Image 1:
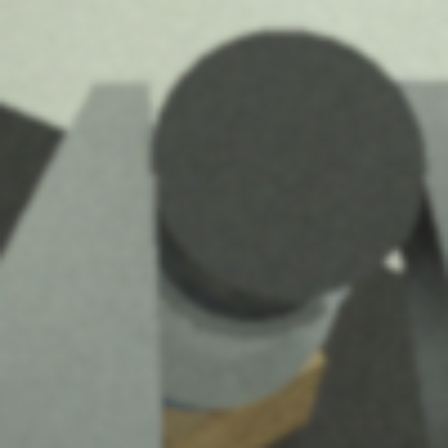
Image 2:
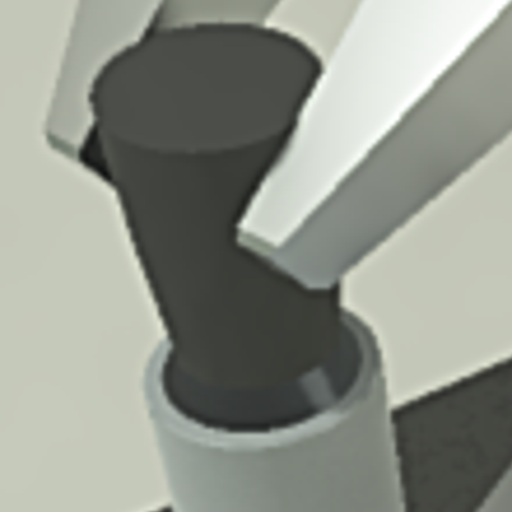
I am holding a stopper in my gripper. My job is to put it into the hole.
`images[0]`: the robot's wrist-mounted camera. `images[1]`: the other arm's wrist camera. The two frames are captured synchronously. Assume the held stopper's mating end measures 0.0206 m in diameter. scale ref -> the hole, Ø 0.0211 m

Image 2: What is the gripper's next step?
It's lined up and straight, so guide it straight in.
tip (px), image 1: (251, 217)
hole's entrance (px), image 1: (247, 221)
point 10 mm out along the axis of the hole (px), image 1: (256, 207)
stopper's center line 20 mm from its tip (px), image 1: (271, 185)
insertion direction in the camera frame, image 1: [0.06, 0.23, 0.97]
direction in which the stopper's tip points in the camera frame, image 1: [0.06, 0.23, 0.97]
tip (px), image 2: (258, 333)
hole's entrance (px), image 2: (262, 365)
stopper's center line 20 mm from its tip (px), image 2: (228, 183)
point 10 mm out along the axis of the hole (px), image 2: (248, 294)
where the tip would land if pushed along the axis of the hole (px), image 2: (264, 364)
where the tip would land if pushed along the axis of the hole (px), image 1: (247, 223)
